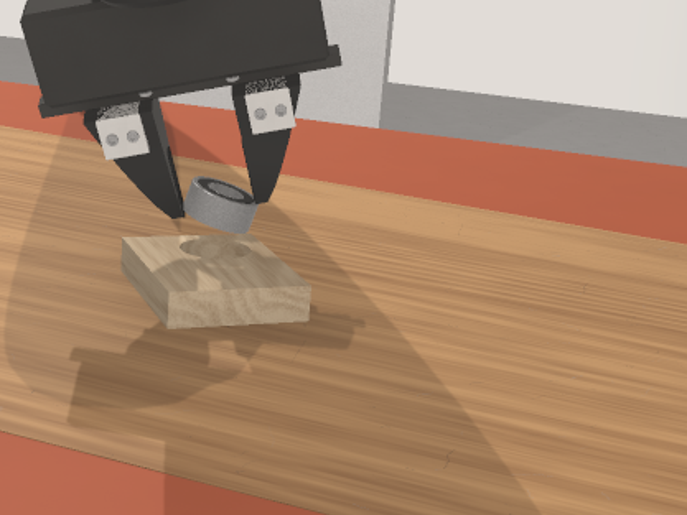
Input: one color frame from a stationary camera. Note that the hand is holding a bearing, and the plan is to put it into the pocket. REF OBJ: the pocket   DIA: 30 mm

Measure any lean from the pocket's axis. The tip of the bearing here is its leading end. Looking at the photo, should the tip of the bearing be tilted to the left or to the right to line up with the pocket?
To the right.
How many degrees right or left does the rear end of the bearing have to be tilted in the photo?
17° left.
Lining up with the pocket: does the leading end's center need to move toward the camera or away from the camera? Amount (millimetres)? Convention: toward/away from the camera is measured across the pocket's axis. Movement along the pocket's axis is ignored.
Can't tell exactly from this view: probably between 1.0 mm toward and 10.0 mm away. I'd look again from closer, or from another side.
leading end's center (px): (215, 218)
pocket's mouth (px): (215, 248)
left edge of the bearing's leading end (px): (182, 206)
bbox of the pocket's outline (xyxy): [179, 238, 250, 258]
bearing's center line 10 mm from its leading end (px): (224, 196)
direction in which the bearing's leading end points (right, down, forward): [-0.37, 0.89, 0.28]
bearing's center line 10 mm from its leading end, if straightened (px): (217, 194)
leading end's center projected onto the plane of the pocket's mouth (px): (213, 252)
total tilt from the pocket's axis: 17 degrees
